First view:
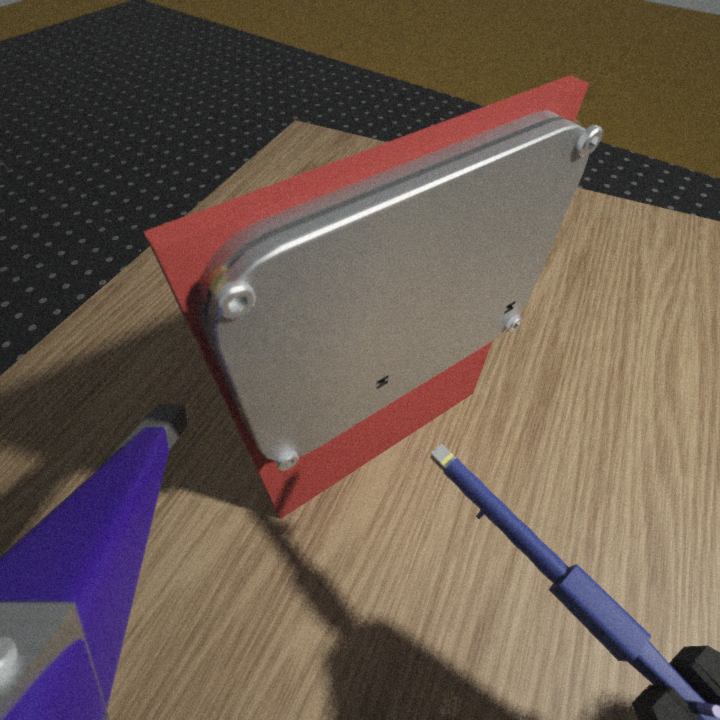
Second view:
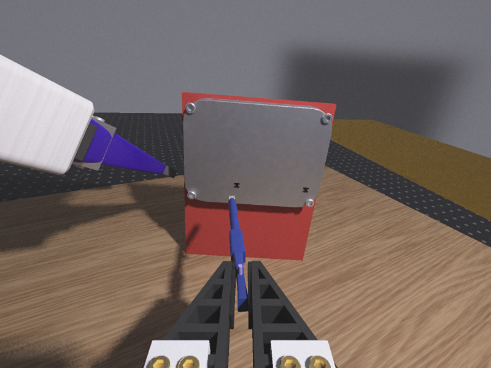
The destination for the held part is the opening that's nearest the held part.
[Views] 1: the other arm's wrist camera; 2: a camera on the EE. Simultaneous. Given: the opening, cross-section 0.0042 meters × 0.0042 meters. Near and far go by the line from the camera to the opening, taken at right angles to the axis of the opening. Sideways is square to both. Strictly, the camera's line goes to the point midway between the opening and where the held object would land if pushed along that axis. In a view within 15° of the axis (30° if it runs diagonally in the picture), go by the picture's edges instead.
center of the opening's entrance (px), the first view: (382, 382)
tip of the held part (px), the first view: (435, 450)
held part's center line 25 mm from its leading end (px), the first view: (514, 529)
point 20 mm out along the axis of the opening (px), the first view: (426, 433)
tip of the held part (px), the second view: (231, 198)
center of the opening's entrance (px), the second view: (236, 185)
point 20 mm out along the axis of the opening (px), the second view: (235, 198)
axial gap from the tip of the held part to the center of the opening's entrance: 26.0 mm
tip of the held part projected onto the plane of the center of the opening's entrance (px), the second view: (233, 181)
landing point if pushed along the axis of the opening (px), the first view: (375, 380)
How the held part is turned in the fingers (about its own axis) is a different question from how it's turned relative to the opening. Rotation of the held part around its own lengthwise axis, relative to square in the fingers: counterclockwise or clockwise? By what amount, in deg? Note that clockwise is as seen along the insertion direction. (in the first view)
Hard to tell from this view: somewhere between 22.0° clockwise and 10.0° counterclockwise. A closer look or another angle would help.
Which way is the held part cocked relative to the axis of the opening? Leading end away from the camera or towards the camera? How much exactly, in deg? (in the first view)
3.8° towards
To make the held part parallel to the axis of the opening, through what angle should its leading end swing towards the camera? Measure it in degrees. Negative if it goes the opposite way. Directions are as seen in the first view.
-3.8
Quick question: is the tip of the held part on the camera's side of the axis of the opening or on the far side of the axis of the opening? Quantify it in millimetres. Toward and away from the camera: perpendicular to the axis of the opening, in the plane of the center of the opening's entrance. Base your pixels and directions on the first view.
4.2 mm to the camera's side
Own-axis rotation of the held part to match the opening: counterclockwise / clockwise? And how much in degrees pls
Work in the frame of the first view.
Hard to tell from this view: probably between 31.0° clockwise and 2.0° counterclockwise. A closer look or another angle would help.
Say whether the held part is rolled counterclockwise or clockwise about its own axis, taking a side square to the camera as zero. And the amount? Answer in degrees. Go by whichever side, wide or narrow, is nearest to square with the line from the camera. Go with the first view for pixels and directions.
Unclear from this view: somewhere between 43.0° clockwise and 11.0° clockwise. I'd look again from closer, or from another side.
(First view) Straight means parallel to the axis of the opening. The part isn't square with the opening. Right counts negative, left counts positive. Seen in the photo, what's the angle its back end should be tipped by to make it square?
4.8°
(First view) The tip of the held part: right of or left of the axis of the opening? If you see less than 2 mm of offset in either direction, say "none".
none
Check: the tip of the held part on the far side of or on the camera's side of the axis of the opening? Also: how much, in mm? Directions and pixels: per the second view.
3.4 mm to the camera's side
